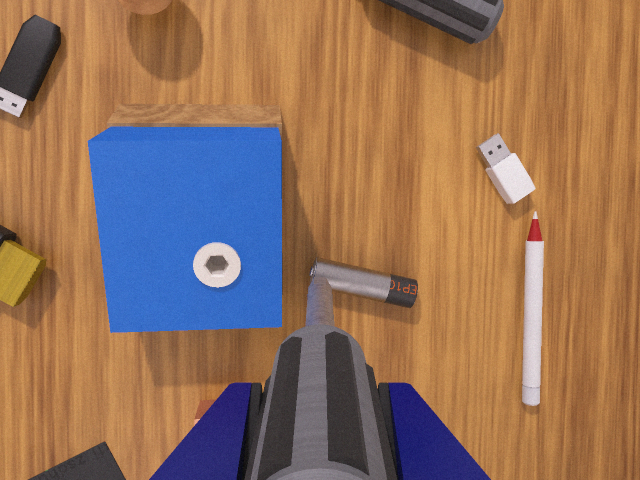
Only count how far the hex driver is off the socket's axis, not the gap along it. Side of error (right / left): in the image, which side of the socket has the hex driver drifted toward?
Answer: Right
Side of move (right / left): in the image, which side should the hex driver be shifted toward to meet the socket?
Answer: Left
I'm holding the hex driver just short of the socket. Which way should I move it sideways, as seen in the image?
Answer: Left.
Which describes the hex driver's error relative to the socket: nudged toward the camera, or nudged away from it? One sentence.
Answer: It's nudged away from the camera.
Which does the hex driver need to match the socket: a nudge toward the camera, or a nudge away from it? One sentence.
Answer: It needs a nudge toward the camera.
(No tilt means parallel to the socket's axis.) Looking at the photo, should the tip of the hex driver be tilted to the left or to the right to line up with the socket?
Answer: To the left.
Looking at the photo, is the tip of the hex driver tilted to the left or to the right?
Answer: To the right.
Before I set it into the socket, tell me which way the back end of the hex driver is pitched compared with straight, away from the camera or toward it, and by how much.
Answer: Toward the camera by 8°
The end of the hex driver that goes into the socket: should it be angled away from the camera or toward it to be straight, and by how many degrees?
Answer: Toward the camera, 8°
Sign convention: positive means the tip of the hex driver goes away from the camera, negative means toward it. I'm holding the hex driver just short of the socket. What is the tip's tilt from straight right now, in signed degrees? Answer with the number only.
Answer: 8
